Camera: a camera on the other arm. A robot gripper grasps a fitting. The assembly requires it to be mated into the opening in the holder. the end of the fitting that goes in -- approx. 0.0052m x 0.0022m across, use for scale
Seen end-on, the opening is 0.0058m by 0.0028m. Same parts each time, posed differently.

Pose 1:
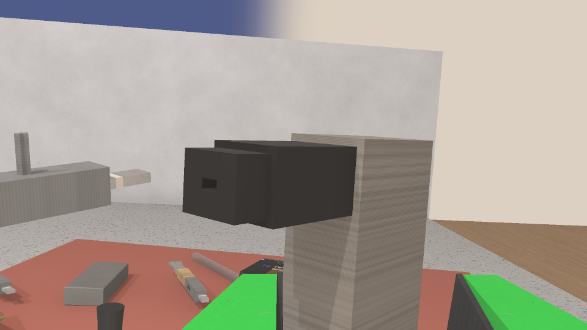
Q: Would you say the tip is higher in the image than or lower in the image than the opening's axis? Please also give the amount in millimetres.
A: 3.0 mm higher

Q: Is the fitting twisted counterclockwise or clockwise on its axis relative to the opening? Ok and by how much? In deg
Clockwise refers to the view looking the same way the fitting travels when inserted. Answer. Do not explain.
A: 3° clockwise

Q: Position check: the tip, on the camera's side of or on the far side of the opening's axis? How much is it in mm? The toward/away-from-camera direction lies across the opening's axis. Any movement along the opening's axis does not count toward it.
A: 0.9 mm to the camera's side

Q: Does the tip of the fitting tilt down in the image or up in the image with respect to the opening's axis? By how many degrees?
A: 6° up

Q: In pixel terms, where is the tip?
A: (144, 175)

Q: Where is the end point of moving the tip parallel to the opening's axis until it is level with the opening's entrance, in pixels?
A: (210, 172)

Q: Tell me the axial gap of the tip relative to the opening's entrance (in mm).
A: 18.4

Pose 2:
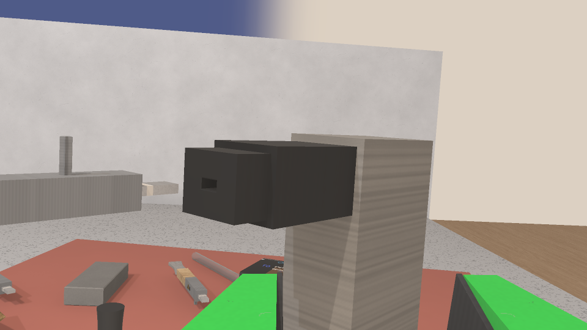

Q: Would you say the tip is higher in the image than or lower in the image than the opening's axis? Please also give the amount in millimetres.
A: 0.0 mm

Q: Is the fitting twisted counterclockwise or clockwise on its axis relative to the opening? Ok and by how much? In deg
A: 0°

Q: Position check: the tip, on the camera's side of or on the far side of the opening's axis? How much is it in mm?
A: 0.0 mm

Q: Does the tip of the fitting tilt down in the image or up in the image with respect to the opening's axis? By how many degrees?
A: 0°

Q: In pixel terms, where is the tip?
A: (172, 187)

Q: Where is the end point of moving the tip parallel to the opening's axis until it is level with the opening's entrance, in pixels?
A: (208, 184)

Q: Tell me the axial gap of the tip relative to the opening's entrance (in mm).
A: 10.7

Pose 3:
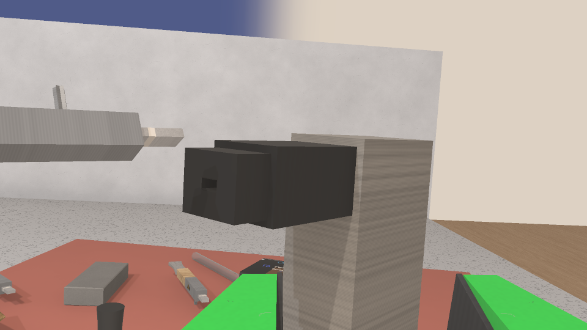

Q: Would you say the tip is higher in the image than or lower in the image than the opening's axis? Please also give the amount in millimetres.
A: 11.4 mm higher

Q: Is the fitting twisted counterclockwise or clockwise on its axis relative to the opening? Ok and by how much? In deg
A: 30° counterclockwise

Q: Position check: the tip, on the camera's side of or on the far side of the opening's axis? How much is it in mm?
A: 1.2 mm to the camera's side

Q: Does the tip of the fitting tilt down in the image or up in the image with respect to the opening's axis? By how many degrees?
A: 0°

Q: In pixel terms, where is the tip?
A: (179, 137)

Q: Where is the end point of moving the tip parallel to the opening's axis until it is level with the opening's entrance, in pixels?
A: (210, 138)

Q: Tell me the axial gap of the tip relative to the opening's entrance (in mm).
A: 9.2

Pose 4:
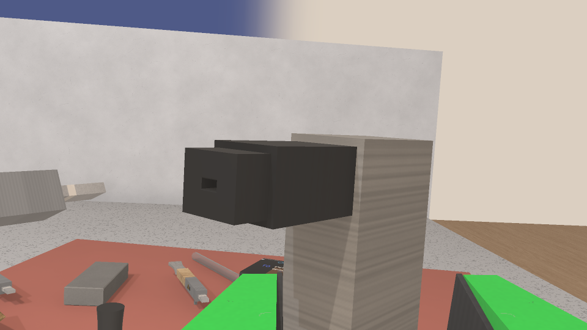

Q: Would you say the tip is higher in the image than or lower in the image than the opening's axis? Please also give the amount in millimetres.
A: 0.3 mm higher

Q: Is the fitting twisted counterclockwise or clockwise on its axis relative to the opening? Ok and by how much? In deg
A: 24° counterclockwise

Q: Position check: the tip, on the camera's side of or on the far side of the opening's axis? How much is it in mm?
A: 1.4 mm to the far side

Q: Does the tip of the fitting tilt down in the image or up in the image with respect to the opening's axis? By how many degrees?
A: 1° up

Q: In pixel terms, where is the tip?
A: (97, 190)

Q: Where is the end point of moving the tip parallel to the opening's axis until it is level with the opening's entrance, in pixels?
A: (204, 183)

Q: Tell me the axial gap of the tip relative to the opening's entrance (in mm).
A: 28.0

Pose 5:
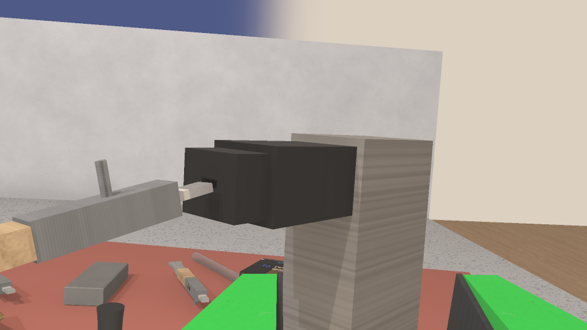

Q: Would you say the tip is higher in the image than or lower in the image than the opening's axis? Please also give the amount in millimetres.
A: 0.4 mm lower

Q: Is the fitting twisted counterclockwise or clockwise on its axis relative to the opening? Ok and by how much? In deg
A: 4° counterclockwise

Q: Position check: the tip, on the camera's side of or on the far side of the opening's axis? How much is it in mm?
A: 2.7 mm to the camera's side

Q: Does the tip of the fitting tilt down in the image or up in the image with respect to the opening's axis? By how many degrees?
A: 10° up

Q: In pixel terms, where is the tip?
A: (206, 186)

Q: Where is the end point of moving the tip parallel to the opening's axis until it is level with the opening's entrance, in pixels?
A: (215, 185)

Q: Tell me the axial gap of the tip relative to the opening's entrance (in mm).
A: 2.9

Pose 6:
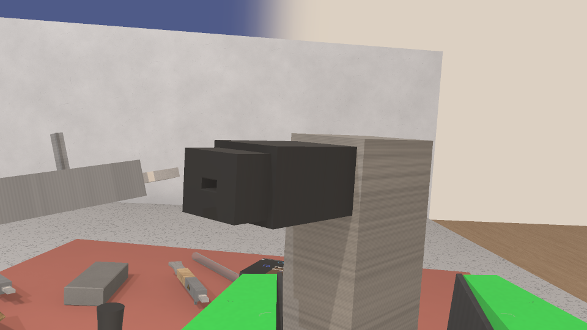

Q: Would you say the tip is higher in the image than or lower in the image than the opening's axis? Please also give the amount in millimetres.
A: 3.2 mm higher

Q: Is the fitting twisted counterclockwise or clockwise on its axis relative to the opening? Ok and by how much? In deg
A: 14° counterclockwise

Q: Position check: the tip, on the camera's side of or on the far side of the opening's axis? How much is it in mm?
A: 0.4 mm to the camera's side

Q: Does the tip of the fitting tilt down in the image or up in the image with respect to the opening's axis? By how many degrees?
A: 6° up

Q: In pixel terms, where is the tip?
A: (172, 173)

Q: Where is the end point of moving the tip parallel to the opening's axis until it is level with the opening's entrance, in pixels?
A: (208, 171)

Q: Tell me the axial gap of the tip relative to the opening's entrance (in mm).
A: 10.7

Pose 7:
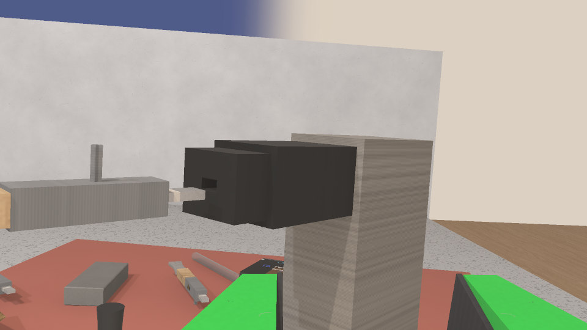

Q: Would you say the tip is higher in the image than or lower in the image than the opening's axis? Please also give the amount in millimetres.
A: 1.9 mm lower

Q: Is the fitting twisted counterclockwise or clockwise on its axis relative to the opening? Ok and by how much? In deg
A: 1° clockwise

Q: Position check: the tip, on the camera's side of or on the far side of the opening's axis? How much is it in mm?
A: 2.2 mm to the camera's side

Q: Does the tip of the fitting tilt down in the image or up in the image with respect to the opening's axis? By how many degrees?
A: 1° down

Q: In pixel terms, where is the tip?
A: (199, 193)

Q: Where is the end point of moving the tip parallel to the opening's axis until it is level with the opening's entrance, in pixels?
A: (214, 191)

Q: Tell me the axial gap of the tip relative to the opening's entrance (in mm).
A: 4.7

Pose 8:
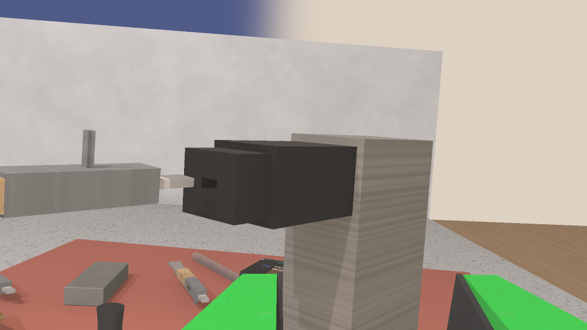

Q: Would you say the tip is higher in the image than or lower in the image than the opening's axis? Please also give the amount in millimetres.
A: 1.3 mm higher

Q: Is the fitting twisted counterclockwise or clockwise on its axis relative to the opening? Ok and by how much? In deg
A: 3° clockwise

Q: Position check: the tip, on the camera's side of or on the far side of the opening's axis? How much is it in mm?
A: 0.3 mm to the camera's side

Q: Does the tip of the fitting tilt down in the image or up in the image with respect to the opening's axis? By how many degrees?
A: 0°

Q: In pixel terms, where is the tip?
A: (187, 180)

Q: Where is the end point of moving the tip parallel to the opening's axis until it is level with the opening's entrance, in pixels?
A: (208, 179)

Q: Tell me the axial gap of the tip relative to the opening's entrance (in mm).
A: 6.4
